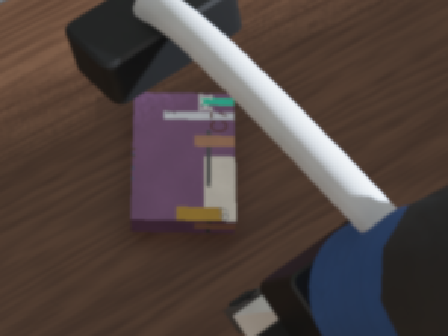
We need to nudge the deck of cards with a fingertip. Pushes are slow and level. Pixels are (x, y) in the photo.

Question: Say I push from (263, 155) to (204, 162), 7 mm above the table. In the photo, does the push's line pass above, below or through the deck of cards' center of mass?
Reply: Through it

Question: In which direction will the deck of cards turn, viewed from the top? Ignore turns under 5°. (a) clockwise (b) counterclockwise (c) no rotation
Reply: c
